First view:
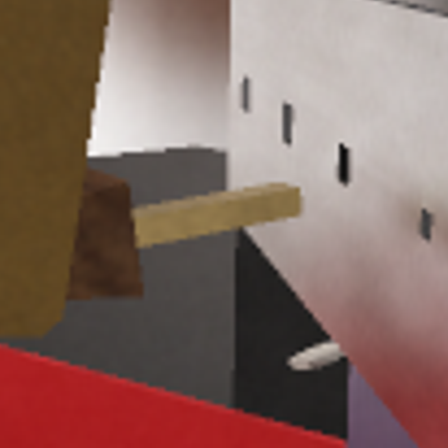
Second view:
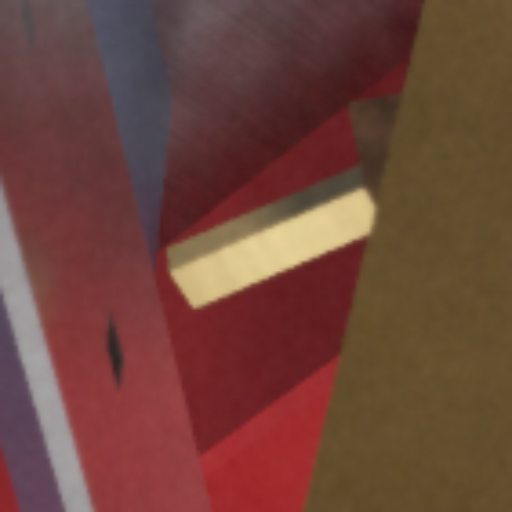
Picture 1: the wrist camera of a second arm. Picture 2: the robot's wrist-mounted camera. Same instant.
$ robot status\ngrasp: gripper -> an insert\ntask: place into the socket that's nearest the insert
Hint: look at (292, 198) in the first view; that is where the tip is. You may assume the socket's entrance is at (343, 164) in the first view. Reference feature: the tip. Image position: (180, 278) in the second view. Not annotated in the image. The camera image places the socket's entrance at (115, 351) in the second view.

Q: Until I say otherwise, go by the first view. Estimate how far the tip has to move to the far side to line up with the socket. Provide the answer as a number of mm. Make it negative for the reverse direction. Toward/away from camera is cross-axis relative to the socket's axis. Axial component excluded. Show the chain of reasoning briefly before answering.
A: The first view: tip at (292, 198), socket at (343, 164)
The second view: tip at (180, 278), socket at (115, 351)
Let g be the gap along the axis, d the offset away from the first view's camera, and s the offset downward in the first view
s ≈ 2.5 mm
In the first view it looks 3.8 mm out along the axis: 0.98 g + 0.2 d = 3.8
In the second view it looks -4.0 mm across the axis (down is positive): 0.58 d - 0.81 s = -4.0
Solving: g = 4.6 mm, d = -3.4 mm
=> +3.4

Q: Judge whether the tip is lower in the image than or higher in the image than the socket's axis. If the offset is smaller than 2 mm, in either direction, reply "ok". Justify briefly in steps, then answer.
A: Tip at (292, 198), socket at (343, 164)
Gap along the axis ≈ 4.6 mm
Pushed straight in, it lands at (352, 198)
Its miss has a component of 33.6 px toward the bottom of the picture
Scale that way ≈ 13.2 px/mm
Offset = 33.6 / 13.2 = 2.5 mm
=> lower

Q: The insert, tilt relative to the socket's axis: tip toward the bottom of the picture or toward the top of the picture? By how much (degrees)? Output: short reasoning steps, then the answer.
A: Tip at (292, 198)
10 mm back along its center line: (166, 221)
If it were straight, that would be at (156, 197)
The difference has a component of 24.1 px toward the bottom of the picture
At about 13.85 px/mm, that's 24.1 / 13.85 = 1.7 mm
Its tail end leans asin(1.7 / 10) = 10° that way, so its tip points toward the top of the picture
=> up, 10 degrees

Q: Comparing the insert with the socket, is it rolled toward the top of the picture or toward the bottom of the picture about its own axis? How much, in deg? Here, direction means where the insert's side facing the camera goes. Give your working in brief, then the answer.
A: Across its tip, its midline runs from (290, 184) to (293, 211)
Matched to the socket, that would run from (290, 184) to (293, 211)
So it's rolled about 0°
=> 0 degrees

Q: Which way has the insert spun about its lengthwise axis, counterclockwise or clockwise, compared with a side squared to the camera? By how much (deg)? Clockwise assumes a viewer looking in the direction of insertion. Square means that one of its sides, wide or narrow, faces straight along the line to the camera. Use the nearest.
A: Can't tell exactly from this view: probably between 32 degrees clockwise and 11 degrees counterclockwise. A closer look or another angle would help.

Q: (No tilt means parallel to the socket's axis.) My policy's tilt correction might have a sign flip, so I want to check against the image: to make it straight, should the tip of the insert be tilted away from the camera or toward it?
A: The tip should be tilted toward the camera.
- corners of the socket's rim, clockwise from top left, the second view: (110, 313), (122, 358), (119, 390), (107, 344)
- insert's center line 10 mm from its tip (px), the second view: (327, 215)
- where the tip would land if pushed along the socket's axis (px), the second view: (107, 286)

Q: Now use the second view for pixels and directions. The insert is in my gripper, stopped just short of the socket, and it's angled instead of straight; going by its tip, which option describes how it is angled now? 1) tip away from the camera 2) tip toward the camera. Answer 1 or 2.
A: 1

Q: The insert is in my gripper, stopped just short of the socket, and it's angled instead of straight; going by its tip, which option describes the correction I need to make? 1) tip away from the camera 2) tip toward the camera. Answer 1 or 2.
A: 2

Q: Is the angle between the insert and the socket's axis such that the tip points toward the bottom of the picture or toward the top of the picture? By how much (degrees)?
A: down, 17 degrees

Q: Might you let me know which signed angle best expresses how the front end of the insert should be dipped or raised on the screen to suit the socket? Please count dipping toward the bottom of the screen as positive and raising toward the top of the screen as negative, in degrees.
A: -17°
